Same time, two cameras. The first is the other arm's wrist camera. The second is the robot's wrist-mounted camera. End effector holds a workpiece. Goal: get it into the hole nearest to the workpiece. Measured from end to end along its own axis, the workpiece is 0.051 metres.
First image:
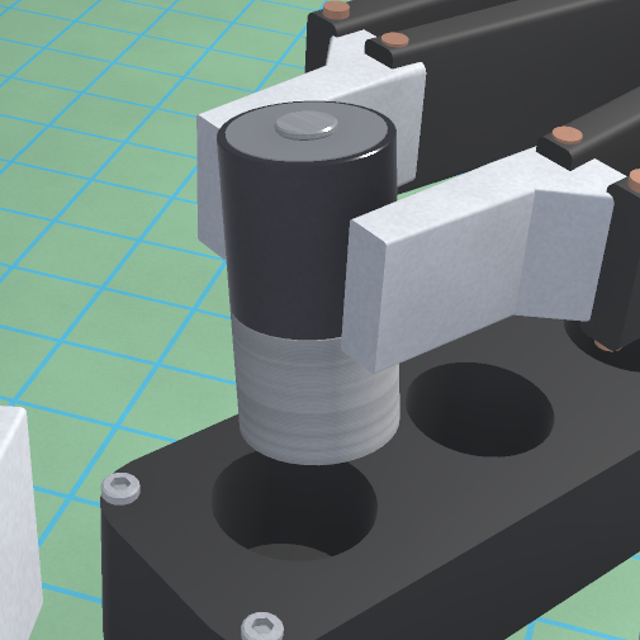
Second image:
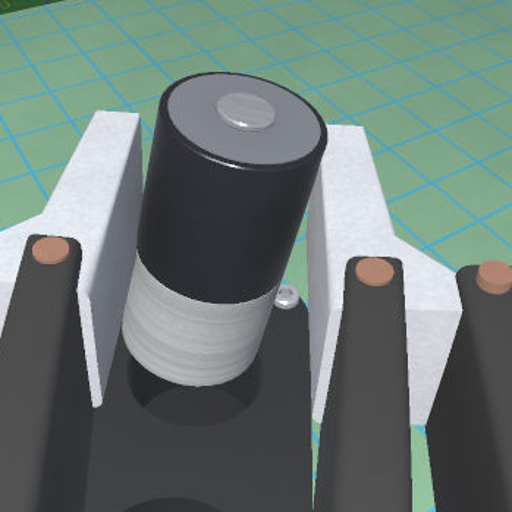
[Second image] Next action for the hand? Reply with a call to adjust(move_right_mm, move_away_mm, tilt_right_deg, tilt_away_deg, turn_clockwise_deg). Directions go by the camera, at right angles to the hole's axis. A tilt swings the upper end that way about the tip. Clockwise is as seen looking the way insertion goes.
adjust(0.9, 3.3, -9, 0, 0)
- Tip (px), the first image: (319, 421)
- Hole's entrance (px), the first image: (294, 501)
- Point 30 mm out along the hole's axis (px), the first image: (308, 358)
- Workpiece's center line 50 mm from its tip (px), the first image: (306, 129)
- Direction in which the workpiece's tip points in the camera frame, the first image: [0.02, 0.87, 0.49]
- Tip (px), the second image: (190, 332)
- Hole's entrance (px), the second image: (195, 371)
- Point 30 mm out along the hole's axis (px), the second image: (195, 269)
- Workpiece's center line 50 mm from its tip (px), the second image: (245, 115)
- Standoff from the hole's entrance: 16.2 mm
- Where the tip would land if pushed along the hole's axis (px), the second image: (190, 383)
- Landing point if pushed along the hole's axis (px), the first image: (312, 495)

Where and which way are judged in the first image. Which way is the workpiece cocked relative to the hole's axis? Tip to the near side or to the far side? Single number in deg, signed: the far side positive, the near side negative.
-6
